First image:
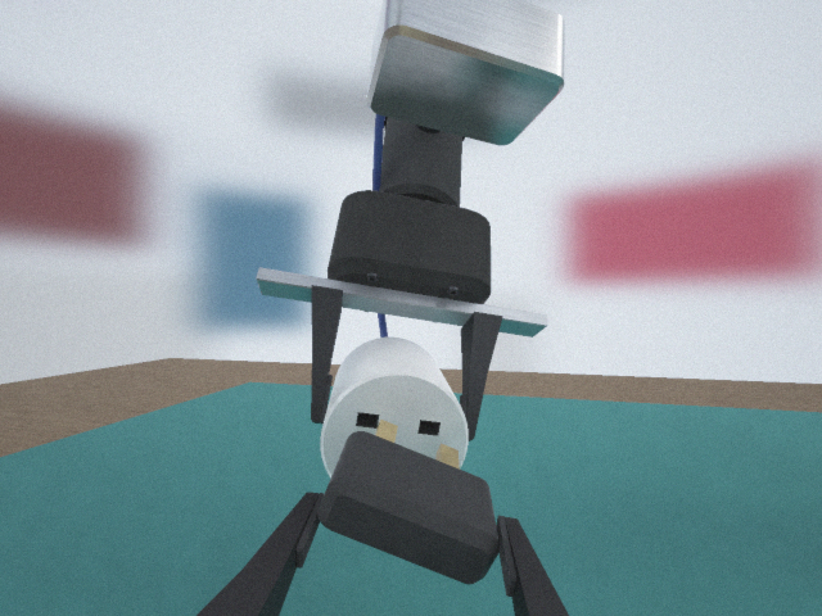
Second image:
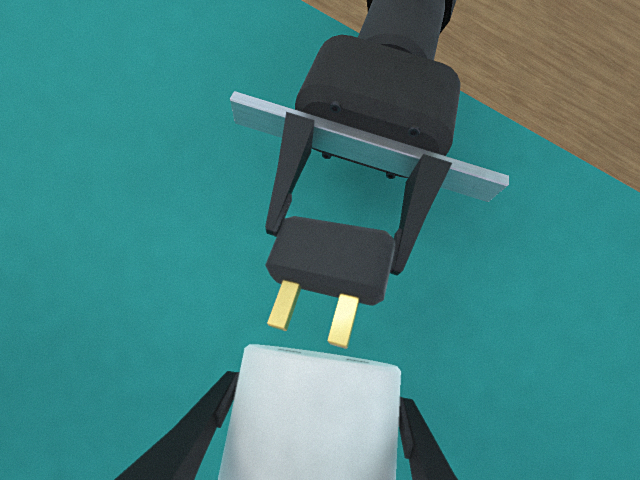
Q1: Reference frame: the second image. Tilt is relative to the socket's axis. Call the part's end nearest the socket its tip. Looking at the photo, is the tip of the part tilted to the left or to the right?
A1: To the left.

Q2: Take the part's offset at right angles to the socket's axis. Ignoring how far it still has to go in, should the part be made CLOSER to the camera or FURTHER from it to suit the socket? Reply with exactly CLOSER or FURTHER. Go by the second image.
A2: CLOSER

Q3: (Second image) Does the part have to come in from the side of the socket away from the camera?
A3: Yes

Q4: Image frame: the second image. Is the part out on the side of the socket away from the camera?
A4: Yes

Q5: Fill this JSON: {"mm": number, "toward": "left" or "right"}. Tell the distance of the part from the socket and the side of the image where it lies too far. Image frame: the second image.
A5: {"mm": 6, "toward": "left"}

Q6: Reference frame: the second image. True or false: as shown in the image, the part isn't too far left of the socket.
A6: False

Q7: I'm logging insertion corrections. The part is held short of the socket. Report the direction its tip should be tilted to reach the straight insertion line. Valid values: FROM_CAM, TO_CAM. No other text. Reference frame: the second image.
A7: FROM_CAM

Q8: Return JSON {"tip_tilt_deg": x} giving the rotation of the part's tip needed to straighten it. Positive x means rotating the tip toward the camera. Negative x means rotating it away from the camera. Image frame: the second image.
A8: {"tip_tilt_deg": -7}
